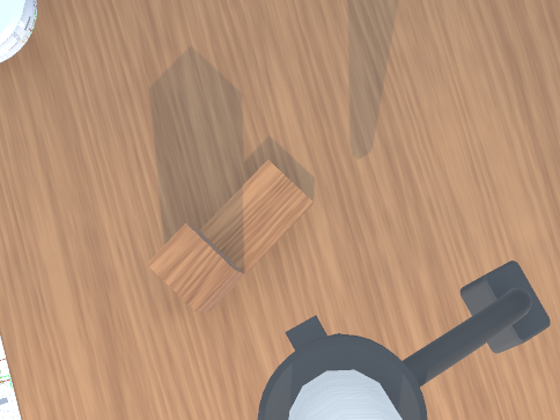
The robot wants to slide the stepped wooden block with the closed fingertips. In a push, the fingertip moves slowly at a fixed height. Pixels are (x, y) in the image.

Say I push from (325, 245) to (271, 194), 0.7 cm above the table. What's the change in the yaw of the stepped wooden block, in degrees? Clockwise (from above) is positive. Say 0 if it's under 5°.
-23
